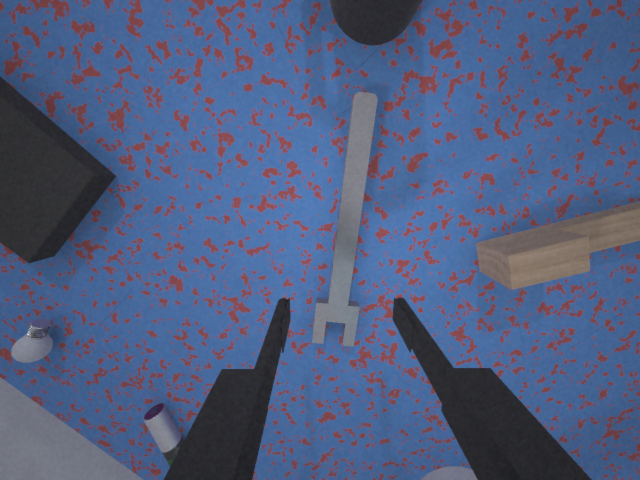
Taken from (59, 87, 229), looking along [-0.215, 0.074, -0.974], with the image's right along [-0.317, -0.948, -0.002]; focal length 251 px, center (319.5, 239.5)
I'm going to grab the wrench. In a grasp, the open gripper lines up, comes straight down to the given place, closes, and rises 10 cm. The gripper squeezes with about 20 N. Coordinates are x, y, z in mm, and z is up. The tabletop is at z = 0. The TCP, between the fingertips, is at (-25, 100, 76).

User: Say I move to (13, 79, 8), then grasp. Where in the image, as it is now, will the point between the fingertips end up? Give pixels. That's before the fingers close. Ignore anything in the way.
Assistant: (345, 228)

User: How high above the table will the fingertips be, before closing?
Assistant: 8 mm

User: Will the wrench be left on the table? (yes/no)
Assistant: no
